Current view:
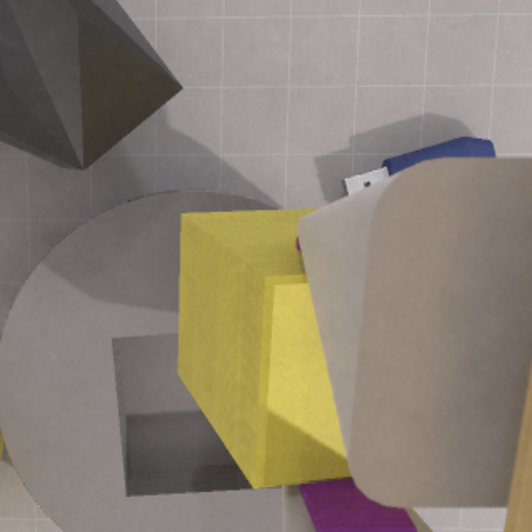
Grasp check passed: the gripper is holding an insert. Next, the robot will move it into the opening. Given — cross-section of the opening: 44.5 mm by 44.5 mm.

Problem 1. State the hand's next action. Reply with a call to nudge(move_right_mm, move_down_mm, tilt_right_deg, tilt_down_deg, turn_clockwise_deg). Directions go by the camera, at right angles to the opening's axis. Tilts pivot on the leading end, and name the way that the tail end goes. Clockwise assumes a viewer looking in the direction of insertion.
nudge(-12.5, 35.3, -14, -8, -4)
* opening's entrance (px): [201, 413]
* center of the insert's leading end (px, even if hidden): [257, 290]
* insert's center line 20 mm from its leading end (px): [288, 315]
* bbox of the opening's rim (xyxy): [111, 325, 289, 496]
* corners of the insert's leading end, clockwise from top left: [184, 217], [335, 211], [323, 356], [181, 367]
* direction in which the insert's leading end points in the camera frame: [-0.19, -0.31, 0.93]
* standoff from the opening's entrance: 14.6 mm
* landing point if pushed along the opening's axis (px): [251, 282]
